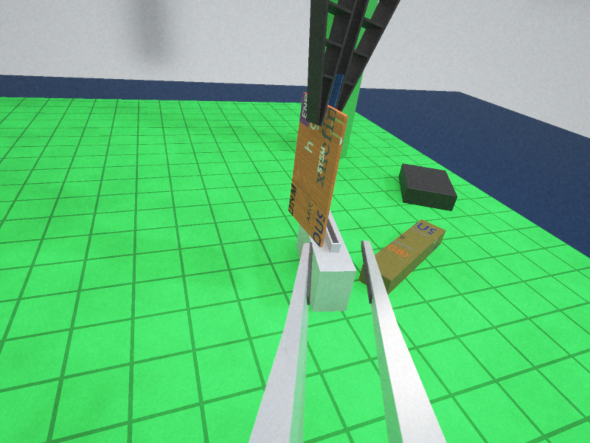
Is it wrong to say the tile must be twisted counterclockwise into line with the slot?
Yes

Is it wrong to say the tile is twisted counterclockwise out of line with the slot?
No

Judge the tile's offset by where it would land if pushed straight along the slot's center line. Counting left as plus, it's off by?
18.2 mm

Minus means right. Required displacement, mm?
-18.2 mm

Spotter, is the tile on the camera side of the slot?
Yes
